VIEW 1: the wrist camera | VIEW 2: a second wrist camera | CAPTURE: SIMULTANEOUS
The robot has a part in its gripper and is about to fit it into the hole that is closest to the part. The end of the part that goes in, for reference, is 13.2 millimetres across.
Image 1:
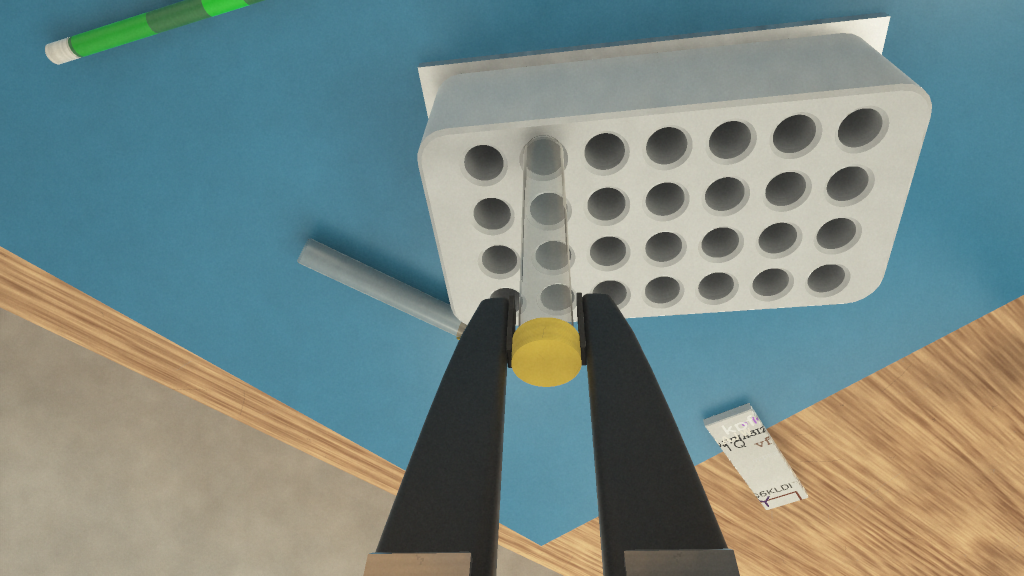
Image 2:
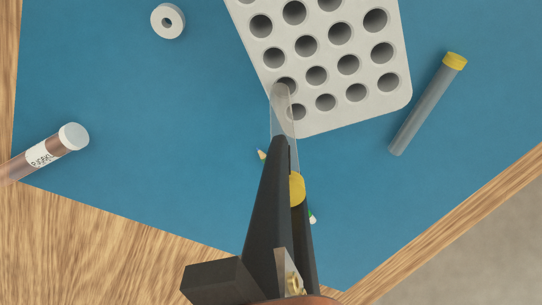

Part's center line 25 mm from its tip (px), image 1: (544, 192)
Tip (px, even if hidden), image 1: (543, 151)
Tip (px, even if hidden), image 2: (279, 91)

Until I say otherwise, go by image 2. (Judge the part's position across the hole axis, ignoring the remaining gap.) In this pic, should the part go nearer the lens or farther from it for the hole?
Nearer

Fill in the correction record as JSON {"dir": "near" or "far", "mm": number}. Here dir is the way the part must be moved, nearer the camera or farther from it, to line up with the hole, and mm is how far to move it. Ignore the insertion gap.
{"dir": "near", "mm": 1.3}
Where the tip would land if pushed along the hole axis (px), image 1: (543, 148)

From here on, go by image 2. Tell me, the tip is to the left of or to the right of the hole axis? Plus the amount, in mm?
4.0 mm left

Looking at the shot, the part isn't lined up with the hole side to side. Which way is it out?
Left
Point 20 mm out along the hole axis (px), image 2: (285, 103)
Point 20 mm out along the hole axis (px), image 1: (544, 188)
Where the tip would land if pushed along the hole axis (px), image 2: (279, 89)

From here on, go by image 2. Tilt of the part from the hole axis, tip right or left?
Left

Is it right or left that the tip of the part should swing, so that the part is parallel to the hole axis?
Right
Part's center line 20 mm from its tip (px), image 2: (280, 106)
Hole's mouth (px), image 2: (285, 87)
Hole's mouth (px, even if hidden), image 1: (543, 159)

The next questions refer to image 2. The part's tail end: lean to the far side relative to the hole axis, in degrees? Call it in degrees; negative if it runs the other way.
-1
